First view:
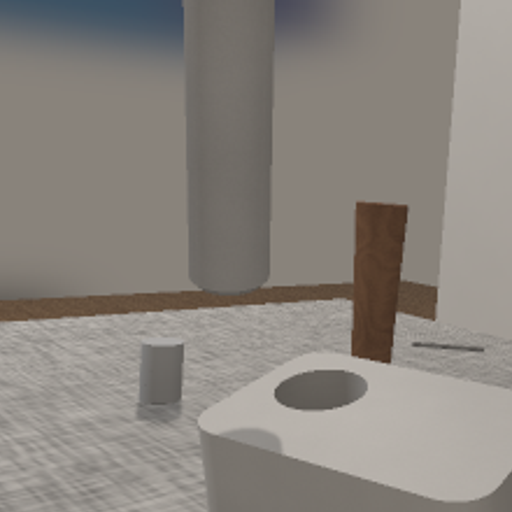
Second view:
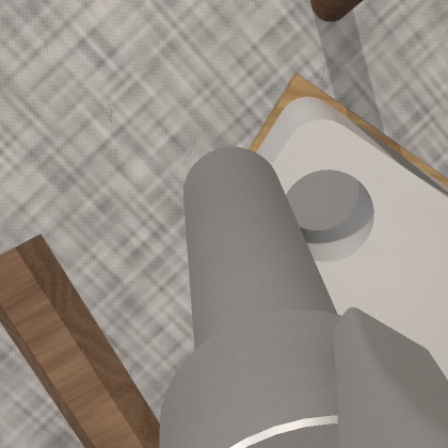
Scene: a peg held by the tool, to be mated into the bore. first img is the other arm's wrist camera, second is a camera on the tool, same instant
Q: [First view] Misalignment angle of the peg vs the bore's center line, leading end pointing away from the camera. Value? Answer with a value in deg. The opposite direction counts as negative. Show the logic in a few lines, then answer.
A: If it were straight, the peg would be seen about 73° from end-on
It's seen about 65° from end-on
Its rear end leans 73 - 65 = 8° nearer to the camera, so its leading end points further from the camera
Answer: 8
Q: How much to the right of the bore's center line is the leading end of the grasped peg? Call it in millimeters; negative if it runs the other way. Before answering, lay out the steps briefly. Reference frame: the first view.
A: Leading end at (229, 282), bore at (321, 388)
Gap along the axis ≈ 27.3 mm
Pushed straight in, it lands at (238, 373)
Its miss has a component of 80.8 px to the left
Scale that way ≈ 3.67 px/mm
Offset = 80.8 / 3.67 = 22.0 mm
Answer: -22.0
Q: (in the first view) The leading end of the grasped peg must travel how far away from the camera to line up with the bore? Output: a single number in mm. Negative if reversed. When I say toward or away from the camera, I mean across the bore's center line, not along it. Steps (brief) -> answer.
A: The first view: leading end at (229, 282), bore at (321, 388)
The second view: leading end at (231, 191), bore at (327, 217)
Let g be the gap along the axis, d the offset away from the first view's camera, and s the offset to the right in the first view
s ≈ -22.0 mm
In the first view it looks 31.2 mm out along the axis: 0.9 g + 0.43 d + 0.02 s = 31.2
In the second view it looks -12.3 mm out along the axis: 0.27 g - 0.94 d + 0.2 s = -12.3
Solving: g = 27.4 mm, d = 16.3 mm
Answer: -16.3
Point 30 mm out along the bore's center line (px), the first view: (313, 283)
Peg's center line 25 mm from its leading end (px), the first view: (229, 195)
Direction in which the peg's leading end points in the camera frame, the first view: [-0.09, 0.92, 0.38]
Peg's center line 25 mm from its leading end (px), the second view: (242, 235)
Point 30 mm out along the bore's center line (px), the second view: (339, 251)
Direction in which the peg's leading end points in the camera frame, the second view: [-0.18, -0.49, 0.86]
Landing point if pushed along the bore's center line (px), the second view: (235, 167)
